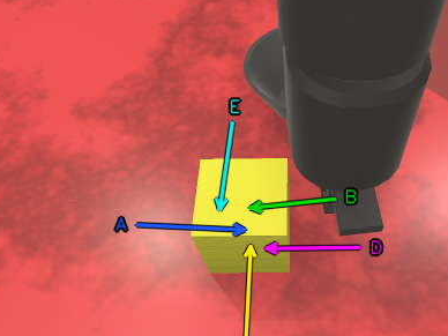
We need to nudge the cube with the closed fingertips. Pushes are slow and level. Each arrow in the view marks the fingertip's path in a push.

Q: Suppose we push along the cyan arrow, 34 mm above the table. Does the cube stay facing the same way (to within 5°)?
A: No
